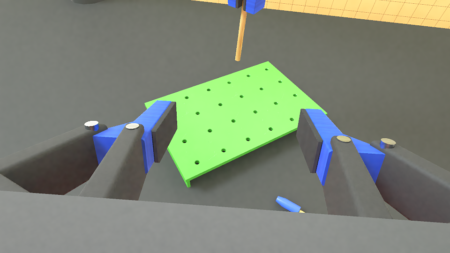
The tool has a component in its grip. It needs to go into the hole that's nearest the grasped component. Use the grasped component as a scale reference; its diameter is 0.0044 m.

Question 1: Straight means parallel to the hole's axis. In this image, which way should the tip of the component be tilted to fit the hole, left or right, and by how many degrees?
Right, 3.0 degrees

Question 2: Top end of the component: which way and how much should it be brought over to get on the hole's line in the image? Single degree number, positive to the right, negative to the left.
-3.0°
